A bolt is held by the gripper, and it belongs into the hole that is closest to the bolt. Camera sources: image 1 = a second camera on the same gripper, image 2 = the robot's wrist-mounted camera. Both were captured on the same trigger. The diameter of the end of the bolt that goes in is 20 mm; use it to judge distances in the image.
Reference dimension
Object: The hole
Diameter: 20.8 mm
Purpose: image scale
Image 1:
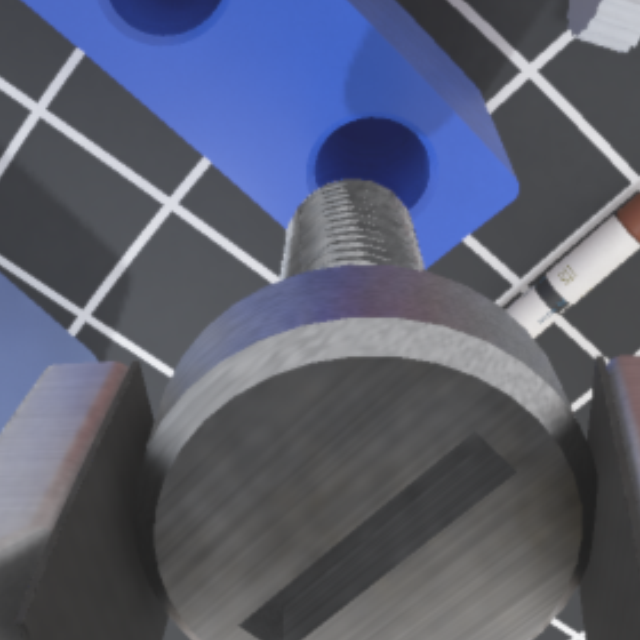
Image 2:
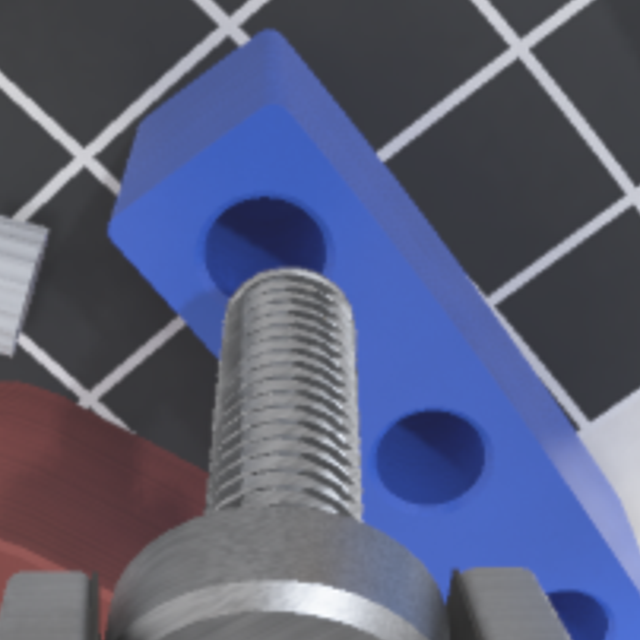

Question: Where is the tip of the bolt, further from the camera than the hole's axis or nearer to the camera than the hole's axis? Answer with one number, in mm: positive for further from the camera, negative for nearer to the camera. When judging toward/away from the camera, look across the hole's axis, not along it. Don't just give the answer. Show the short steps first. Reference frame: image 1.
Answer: Image 1: tip at (351, 237), hole at (372, 173)
Image 2: tip at (290, 320), hole at (265, 257)
Let g be the gap along the axis, d the offset away from image 1's camera, and s the offset to the right in image 1
s ≈ -3.6 mm
In image 1 it looks 9.8 mm out along the axis: 0.36 g + 0.93 d + 0.03 s = 9.8
In image 2 it looks 9.7 mm out along the axis: 0.37 g - 0.92 d - 0.09 s = 9.7
Solving: g = 26.4 mm, d = 0.4 mm
Answer: 0.4

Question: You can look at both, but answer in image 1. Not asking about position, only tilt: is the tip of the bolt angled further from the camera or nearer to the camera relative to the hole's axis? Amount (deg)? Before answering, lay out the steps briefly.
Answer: If it were straight, the bolt would be seen about 25° from end-on
It's seen about 18° from end-on
Its rear end leans 25 - 18 = 7° nearer to the camera, so its tip points further from the camera
Answer: further, 7 degrees

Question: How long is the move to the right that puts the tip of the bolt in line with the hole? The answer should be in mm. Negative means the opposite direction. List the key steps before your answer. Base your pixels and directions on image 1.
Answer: Tip at (351, 237), hole at (372, 173)
Gap along the axis ≈ 26.2 mm
Pushed straight in, it lands at (352, 176)
Its miss has a component of 20.2 px to the left
Scale that way ≈ 5.61 px/mm
Offset = 20.2 / 5.61 = 3.6 mm
Answer: 3.6

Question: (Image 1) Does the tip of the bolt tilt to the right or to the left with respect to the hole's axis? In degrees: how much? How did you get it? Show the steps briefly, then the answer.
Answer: Tip at (351, 237)
50 mm back along its center line: (358, 383)
If it were straight, that would be at (349, 432)
The difference has a component of 10.8 px to the right
At about 9.35 px/mm, that's 10.8 / 9.35 = 1.2 mm
Its rear end leans asin(1.2 / 50) = 1° that way, so its tip points to the left
Answer: left, 1 degree
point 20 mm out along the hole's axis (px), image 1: (373, 218)
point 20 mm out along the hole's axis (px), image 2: (265, 305)
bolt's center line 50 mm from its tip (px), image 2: (282, 540)
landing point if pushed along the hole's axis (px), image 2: (286, 256)
